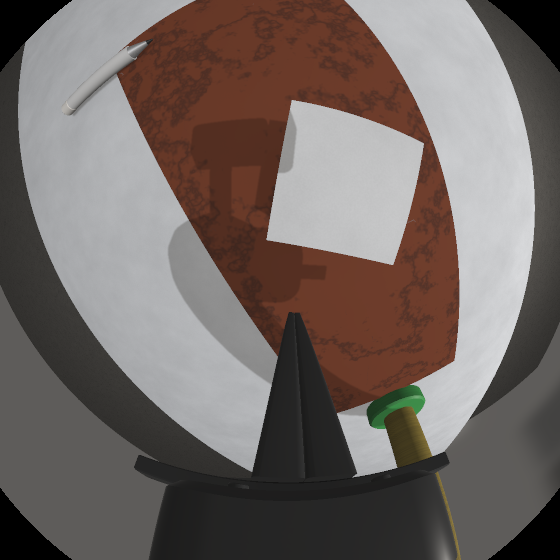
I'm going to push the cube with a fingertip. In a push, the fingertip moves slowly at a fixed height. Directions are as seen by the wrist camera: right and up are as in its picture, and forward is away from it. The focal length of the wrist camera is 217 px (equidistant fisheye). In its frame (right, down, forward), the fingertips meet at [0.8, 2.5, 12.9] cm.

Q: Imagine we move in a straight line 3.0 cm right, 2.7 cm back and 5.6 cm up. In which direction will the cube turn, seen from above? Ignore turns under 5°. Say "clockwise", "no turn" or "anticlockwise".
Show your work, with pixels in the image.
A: The push goes from [293, 320] to [355, 216].
In the image, it goes mostly up.
The center of mass is at [335, 183]. Projected to the push's height, it's at [343, 184].
The push's line passes right of the center of mass.
Pushing up, right of the center of mass, turns it counterclockwise.
Answer: anticlockwise
